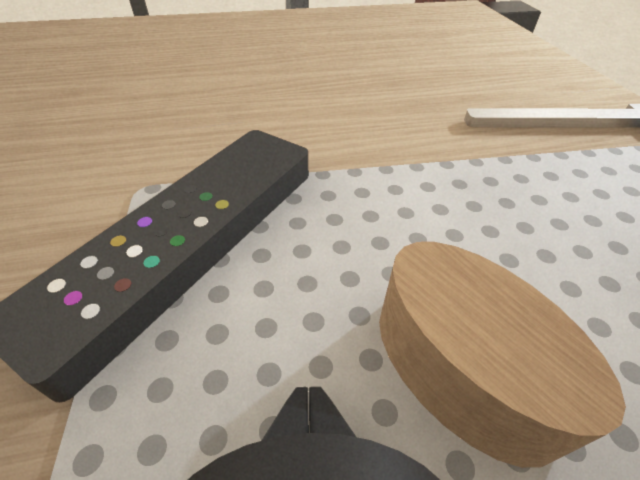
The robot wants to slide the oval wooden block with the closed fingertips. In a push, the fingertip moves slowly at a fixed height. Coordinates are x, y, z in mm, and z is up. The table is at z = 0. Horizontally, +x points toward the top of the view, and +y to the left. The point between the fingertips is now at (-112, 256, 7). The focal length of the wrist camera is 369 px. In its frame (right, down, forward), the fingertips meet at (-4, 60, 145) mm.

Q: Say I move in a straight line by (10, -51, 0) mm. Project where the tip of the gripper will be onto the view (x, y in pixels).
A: (433, 369)

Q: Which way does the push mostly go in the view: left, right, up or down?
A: right

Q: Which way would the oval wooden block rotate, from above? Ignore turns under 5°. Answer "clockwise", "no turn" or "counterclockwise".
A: no turn

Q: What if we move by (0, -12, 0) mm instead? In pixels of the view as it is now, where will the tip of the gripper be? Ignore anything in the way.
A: (340, 393)

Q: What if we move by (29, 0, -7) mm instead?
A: (309, 335)
